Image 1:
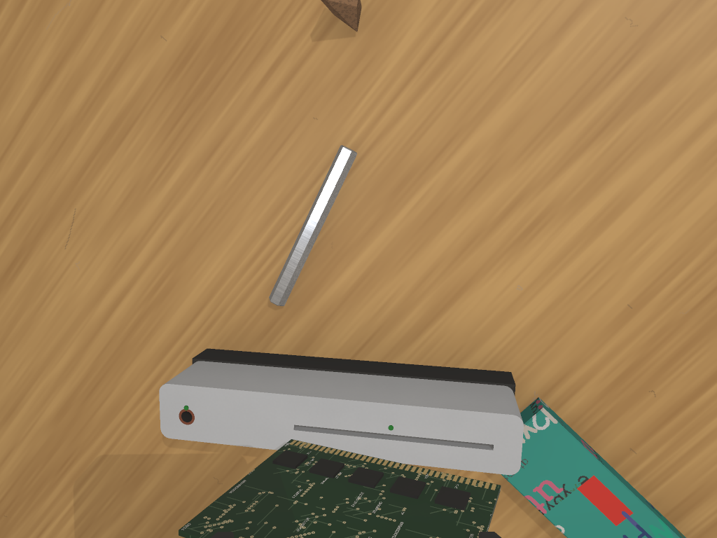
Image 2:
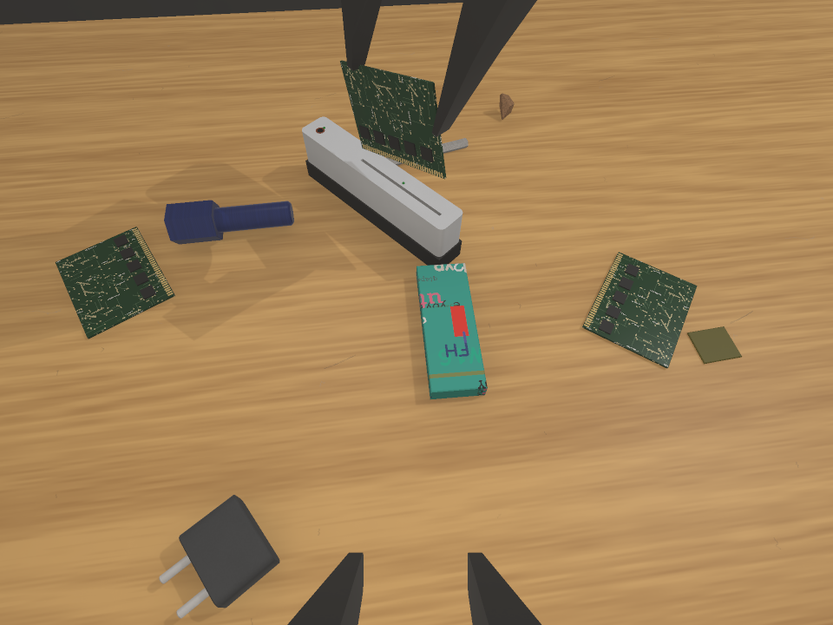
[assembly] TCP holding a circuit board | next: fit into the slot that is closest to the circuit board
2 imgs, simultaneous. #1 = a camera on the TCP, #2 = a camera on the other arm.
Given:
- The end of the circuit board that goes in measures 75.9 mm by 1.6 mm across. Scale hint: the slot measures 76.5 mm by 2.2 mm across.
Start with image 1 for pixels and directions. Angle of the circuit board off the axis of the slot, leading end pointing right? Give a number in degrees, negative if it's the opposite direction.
14

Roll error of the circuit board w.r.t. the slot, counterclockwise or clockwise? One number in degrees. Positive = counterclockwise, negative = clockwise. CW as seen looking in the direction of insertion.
1

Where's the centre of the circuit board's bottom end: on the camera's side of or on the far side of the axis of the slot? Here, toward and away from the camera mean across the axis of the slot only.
Camera's side

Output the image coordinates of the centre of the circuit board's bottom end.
(387, 462)

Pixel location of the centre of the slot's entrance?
(390, 437)

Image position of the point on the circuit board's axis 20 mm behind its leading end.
(364, 491)

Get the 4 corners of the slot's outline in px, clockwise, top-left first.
(296, 425), (490, 444), (490, 450), (296, 430)

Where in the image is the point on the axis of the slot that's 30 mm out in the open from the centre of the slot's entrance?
(381, 480)

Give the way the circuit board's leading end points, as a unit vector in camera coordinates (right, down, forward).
[0.40, -0.12, 0.91]

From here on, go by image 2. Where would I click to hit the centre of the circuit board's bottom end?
(401, 162)

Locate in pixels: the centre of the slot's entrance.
(399, 186)

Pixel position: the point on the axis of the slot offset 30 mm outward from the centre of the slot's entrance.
(399, 151)

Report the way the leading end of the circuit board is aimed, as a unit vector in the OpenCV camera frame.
[0.15, 0.67, 0.73]

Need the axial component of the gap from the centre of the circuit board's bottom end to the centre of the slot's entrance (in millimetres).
20.8

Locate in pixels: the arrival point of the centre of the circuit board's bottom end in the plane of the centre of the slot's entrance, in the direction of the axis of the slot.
(402, 185)

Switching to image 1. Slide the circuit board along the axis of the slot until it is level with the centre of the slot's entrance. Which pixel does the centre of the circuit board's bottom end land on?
(393, 434)
